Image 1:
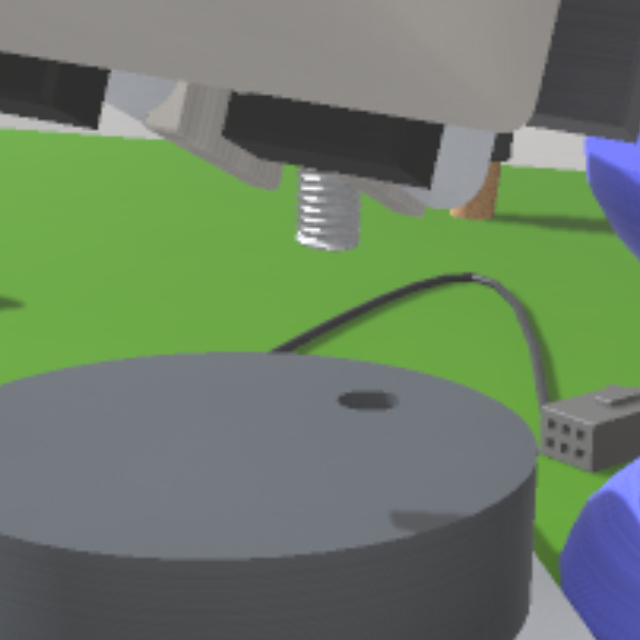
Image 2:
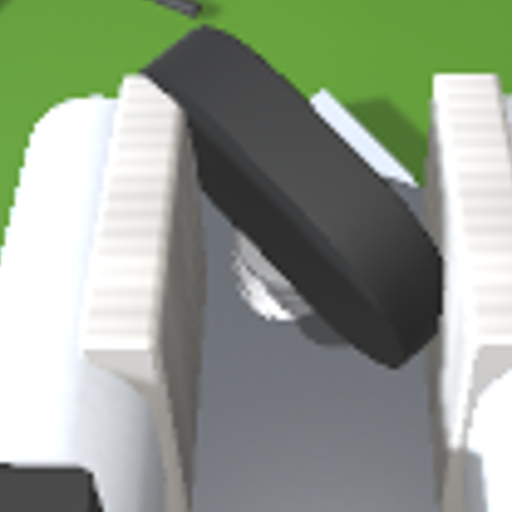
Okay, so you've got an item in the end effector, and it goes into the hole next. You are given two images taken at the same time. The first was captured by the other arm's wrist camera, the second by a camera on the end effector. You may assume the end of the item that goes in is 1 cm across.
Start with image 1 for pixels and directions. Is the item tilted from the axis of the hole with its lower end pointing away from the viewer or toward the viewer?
away

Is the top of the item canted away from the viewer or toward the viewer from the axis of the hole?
toward
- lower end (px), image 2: [285, 272]
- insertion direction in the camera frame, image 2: [0.04, 0.33, 0.94]
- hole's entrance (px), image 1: [369, 400]

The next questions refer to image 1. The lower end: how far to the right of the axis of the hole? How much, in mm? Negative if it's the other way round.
-6.2

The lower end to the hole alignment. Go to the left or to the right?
right
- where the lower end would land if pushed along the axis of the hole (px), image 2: [297, 341]

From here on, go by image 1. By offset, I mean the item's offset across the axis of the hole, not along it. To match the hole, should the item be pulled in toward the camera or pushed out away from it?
Pushed out

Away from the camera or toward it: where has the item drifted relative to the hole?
Toward it
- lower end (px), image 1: [327, 241]
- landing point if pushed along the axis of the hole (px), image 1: [330, 402]
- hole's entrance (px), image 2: [336, 306]
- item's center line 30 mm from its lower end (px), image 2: [296, 167]
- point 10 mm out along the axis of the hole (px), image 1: [369, 340]
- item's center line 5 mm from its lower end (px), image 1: [328, 209]
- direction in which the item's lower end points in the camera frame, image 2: [-0.05, 0.27, 0.96]
